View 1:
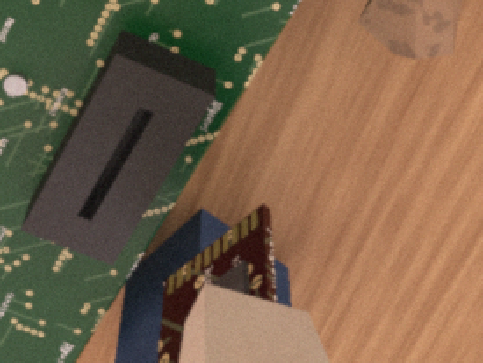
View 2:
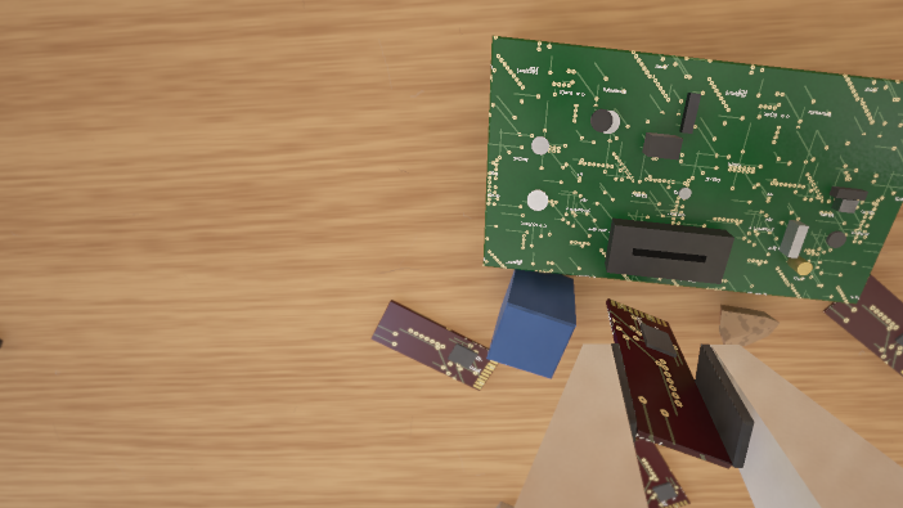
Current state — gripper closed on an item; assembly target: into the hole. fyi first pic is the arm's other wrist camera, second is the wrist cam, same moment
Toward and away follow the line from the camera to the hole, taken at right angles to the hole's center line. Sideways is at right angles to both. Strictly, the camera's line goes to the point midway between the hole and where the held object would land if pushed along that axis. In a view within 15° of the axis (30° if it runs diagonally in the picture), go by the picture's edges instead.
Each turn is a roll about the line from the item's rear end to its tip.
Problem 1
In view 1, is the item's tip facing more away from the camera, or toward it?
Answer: Away
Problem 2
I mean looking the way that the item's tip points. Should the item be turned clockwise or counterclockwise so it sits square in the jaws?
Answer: Counterclockwise
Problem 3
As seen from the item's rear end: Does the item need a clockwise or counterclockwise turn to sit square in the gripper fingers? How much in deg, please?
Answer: 24 degrees counterclockwise
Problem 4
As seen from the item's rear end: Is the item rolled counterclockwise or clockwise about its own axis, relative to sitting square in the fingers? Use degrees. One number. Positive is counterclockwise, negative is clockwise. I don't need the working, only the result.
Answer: -24
